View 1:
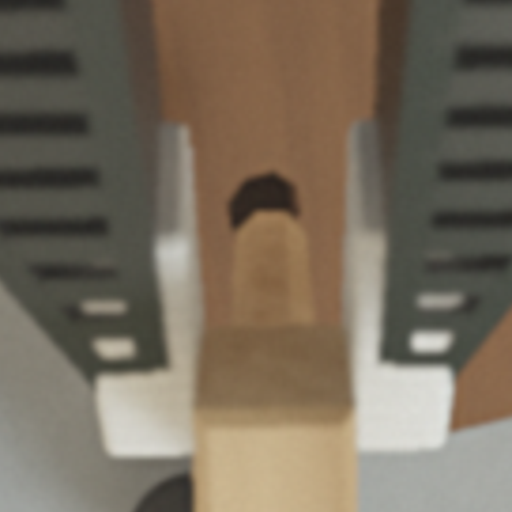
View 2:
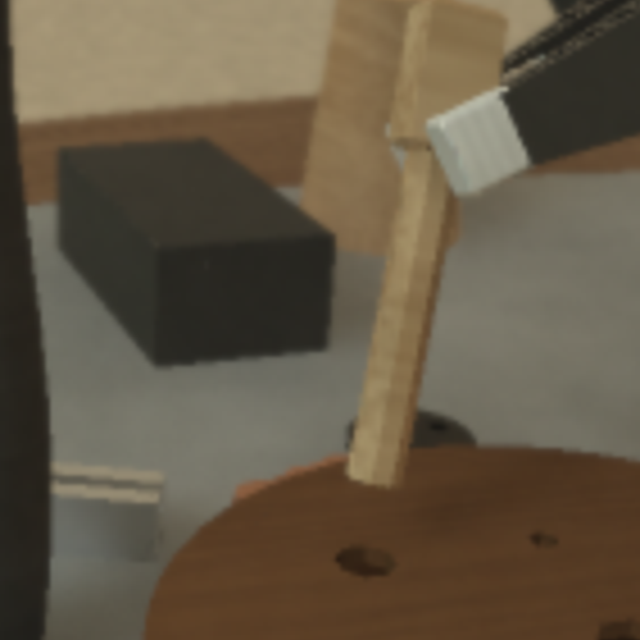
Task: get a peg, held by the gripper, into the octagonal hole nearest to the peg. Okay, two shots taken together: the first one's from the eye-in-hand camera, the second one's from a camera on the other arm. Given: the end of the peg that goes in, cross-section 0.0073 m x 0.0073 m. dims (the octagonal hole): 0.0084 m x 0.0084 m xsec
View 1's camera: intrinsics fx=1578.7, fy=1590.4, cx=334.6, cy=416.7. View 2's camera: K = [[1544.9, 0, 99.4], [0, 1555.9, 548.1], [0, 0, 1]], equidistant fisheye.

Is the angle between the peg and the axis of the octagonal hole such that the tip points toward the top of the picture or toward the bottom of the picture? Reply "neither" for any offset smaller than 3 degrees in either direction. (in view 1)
down
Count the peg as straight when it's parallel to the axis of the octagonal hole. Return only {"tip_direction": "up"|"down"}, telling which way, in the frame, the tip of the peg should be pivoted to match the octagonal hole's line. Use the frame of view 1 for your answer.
{"tip_direction": "up"}
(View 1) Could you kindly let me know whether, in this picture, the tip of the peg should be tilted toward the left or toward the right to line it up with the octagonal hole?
The tip should be tilted toward the left.
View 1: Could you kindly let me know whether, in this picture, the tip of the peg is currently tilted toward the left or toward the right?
The tip is tilted toward the right.
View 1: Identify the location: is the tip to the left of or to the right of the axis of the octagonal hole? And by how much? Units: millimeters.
2.7 mm left
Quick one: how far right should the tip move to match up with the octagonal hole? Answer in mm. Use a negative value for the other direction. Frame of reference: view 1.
2.7
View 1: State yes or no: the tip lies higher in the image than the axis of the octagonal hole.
yes
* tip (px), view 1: (271, 246)
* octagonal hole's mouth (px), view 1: (264, 208)
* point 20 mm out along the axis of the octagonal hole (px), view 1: (321, 282)
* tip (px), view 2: (373, 481)
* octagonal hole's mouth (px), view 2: (365, 561)
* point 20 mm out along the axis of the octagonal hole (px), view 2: (379, 434)
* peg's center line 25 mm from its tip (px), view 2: (407, 306)
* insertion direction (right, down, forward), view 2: [-0.01, 0.87, 0.50]
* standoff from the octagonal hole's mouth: 11.3 mm
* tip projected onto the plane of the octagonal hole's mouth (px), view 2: (366, 551)
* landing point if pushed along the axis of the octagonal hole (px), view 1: (241, 205)
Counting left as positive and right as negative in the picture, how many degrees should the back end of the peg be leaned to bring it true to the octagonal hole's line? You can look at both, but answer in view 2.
5°
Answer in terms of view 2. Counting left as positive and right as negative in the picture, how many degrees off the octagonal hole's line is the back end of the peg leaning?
-5°
